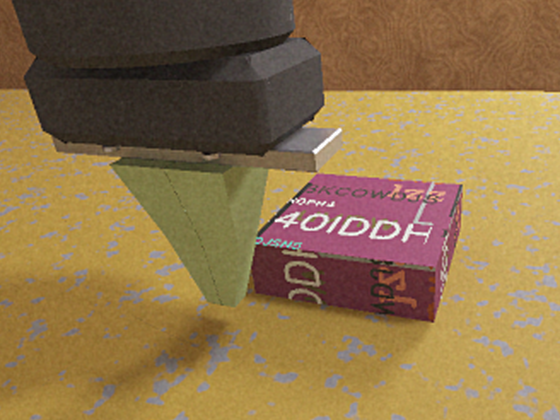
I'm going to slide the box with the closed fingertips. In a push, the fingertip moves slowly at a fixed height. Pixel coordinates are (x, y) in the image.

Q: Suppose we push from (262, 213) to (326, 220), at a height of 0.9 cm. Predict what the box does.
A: It slides, and turns clockwise by about 10° (seen from above).
